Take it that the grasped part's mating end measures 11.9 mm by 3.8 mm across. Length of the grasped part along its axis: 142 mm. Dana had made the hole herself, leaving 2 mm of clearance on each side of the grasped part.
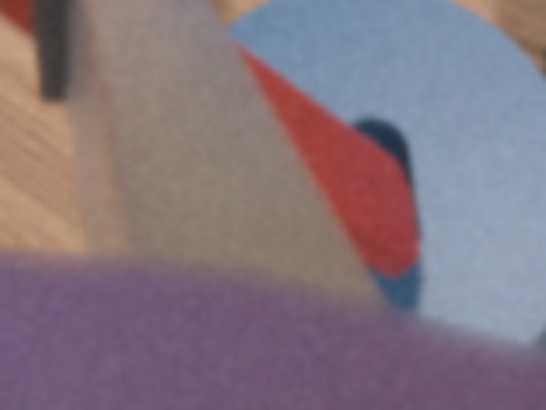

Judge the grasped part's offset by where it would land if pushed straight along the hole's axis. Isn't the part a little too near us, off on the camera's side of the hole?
Yes
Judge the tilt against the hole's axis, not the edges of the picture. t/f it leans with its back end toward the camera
false
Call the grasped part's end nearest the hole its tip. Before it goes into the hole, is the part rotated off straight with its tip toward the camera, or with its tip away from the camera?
It's rotated with its tip toward the camera.
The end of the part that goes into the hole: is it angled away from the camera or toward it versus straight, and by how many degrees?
Toward the camera, 6°
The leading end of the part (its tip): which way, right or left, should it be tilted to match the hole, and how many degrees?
Left, 22°
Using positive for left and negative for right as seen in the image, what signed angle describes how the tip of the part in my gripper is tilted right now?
-22°
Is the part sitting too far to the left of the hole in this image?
No
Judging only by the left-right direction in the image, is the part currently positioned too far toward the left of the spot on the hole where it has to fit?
No
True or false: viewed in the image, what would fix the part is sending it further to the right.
False
